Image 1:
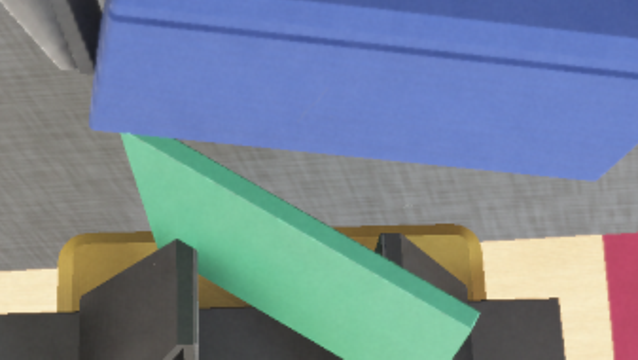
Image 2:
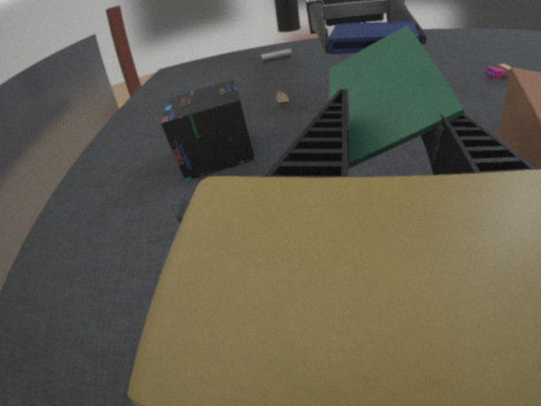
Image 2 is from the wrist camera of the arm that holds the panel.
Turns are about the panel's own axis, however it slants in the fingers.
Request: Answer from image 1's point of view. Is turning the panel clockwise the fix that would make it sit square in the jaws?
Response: No

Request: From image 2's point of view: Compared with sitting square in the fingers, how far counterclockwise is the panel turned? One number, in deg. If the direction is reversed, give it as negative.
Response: 32

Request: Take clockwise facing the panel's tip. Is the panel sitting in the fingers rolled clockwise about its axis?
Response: Yes

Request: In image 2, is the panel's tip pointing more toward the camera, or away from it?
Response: Away
